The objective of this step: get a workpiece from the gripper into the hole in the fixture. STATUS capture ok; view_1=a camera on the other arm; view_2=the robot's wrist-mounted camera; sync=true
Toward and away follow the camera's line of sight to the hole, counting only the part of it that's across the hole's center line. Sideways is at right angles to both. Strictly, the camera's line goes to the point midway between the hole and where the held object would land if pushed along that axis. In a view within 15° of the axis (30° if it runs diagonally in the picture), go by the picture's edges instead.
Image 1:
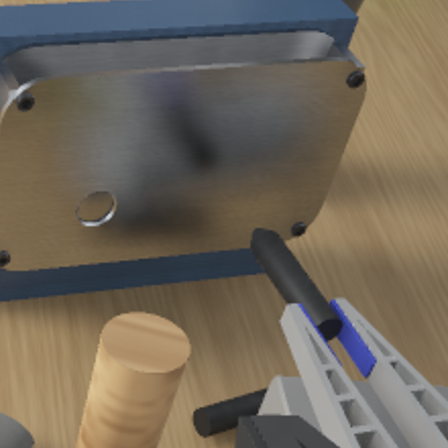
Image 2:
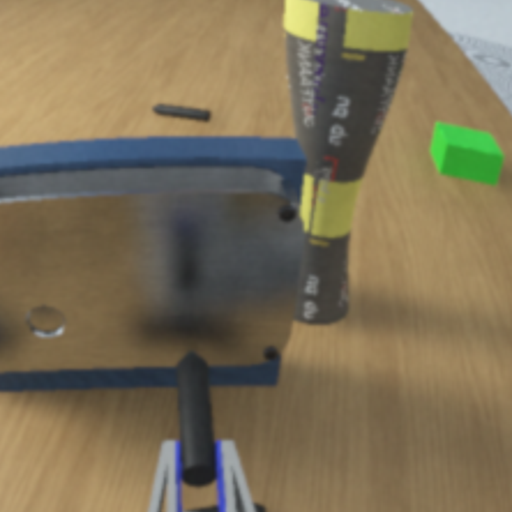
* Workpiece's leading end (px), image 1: [256, 231]
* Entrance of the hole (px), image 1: [96, 208]
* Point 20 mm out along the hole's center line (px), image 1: [121, 254]
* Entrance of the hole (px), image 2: [45, 321]
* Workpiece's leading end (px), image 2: [191, 354]
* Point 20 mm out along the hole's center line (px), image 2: [36, 368]
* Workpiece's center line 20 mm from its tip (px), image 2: [195, 408]
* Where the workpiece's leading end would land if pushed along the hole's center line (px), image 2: [189, 319]
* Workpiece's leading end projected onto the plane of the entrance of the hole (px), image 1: [233, 198]
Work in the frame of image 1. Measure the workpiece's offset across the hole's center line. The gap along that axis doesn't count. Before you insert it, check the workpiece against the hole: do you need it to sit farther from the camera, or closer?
Closer
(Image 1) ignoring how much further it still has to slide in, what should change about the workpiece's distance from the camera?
make it closer
